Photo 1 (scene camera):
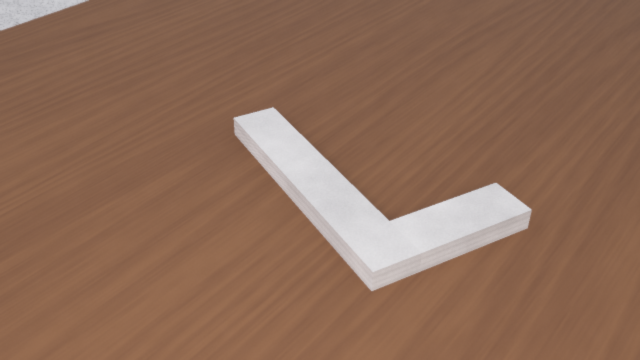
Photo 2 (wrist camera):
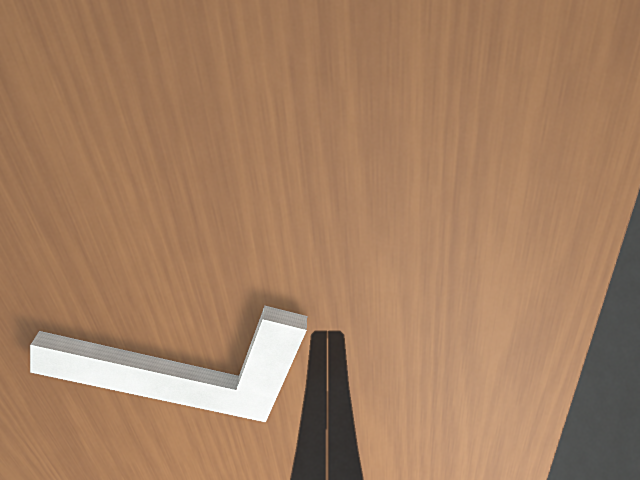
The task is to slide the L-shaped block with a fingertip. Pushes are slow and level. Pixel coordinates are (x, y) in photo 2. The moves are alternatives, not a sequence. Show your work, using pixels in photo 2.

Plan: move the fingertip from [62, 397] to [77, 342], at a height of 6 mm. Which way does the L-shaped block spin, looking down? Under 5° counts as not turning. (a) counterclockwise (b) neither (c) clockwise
Center of mass: [190, 371]
Looking along the push, its line passes 67 mm left of the center of mass.
Pushing on the left turns it clockwise.
Answer: c

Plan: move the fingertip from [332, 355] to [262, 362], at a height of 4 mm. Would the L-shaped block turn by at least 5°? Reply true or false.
Center of mass: [190, 371]
Looking along the push, its line passes 1 mm right of the center of mass.
That leaves almost no lever to turn it.
Answer: false
